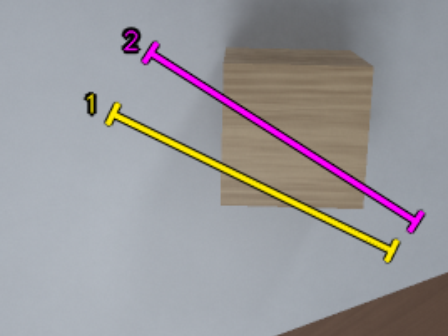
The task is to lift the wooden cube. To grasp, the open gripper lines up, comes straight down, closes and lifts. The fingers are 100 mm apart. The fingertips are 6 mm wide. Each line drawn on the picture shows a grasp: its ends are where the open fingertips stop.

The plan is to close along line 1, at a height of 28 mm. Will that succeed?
No.
